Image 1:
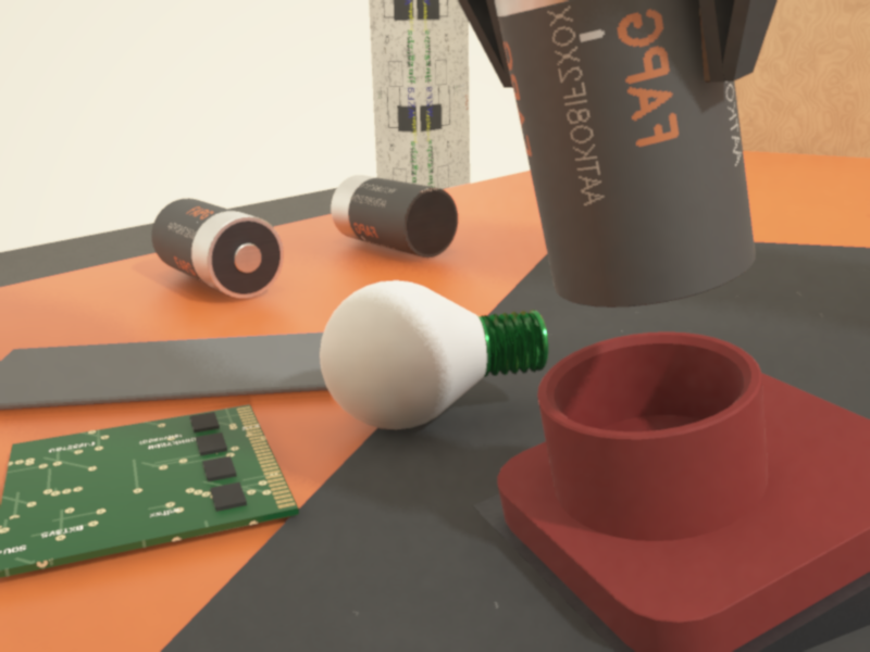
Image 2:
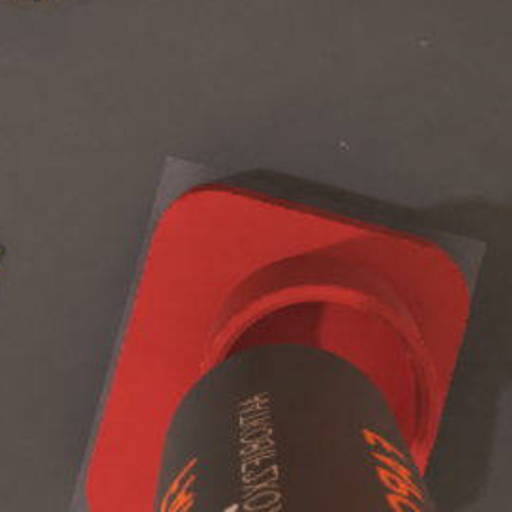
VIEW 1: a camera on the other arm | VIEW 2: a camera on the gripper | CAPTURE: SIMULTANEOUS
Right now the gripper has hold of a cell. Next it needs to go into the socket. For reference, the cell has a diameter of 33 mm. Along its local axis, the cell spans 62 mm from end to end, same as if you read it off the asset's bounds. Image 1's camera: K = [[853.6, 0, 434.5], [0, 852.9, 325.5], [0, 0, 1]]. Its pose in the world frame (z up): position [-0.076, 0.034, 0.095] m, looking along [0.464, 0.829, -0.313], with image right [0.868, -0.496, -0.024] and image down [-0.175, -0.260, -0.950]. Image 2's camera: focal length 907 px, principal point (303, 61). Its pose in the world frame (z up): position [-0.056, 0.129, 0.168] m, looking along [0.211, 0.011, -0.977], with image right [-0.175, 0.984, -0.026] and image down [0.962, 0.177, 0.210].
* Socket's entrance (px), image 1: (645, 378)
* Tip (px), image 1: (651, 270)
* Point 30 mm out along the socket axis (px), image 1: (626, 225)
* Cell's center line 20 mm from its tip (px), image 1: (632, 154)
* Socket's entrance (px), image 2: (317, 407)
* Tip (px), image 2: (282, 461)
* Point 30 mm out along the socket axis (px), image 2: (327, 499)
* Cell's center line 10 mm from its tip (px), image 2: (287, 498)
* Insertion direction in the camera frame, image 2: [-0.03, -0.02, 1.00]
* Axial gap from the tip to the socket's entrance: 23.2 mm
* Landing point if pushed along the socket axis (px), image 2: (281, 395)
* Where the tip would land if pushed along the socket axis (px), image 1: (665, 390)
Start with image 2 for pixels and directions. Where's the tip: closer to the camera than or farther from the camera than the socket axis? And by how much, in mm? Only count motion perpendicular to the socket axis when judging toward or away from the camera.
2.3 mm closer
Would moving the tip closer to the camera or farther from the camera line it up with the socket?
Farther
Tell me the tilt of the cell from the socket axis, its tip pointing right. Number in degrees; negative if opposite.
-4
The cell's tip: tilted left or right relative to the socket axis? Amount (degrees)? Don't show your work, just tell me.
4 degrees left
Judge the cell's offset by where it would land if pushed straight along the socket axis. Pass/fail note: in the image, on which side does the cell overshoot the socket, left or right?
Left
